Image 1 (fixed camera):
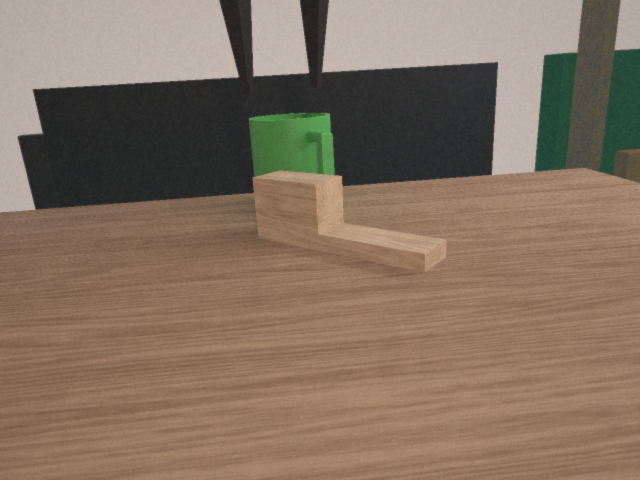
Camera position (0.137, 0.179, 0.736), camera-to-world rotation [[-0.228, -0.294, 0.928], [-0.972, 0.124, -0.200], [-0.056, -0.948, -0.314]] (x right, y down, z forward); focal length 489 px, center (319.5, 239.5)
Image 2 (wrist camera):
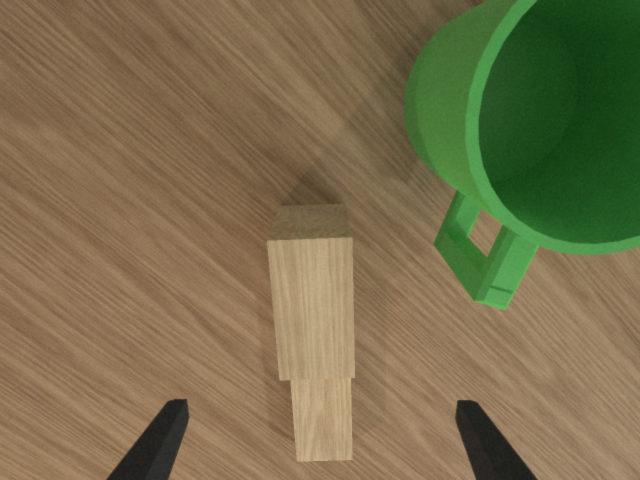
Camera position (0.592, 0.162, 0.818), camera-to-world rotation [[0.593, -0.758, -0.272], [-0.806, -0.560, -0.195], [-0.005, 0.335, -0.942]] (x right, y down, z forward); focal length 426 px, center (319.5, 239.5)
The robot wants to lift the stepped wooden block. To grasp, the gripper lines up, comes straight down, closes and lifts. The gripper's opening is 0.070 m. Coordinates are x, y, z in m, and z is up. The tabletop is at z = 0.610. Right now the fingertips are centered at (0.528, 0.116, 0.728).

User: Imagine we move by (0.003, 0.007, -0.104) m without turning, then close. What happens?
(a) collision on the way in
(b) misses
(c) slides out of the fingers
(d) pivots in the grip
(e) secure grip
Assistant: e

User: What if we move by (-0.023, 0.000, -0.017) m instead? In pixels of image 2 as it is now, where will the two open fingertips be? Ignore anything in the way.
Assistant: (167, 416) and (389, 417)

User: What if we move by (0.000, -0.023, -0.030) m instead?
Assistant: (272, 380) and (480, 380)

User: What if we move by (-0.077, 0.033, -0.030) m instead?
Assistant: (24, 445) and (217, 445)

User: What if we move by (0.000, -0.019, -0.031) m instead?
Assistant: (262, 370) and (470, 371)
